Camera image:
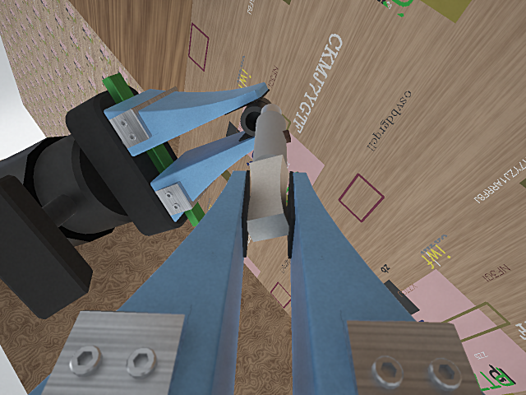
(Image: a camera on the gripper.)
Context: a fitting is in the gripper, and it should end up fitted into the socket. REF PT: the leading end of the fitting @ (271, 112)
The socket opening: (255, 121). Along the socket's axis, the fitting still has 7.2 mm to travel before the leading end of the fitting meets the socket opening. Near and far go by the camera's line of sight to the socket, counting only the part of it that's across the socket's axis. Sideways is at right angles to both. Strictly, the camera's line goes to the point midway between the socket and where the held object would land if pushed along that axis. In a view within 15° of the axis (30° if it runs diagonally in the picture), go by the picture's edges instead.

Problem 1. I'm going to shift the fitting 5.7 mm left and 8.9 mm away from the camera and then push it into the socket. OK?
No. Swing the fitting's rear end 8° left and 12° towards the camera, pivoting on its tip. Then make that move, and slide it straight in.
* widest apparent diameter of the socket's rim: 20 px
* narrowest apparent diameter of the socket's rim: 19 px
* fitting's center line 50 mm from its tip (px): (269, 180)
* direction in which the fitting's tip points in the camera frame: [0.03, -0.66, 0.75]
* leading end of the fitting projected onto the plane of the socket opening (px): (272, 109)
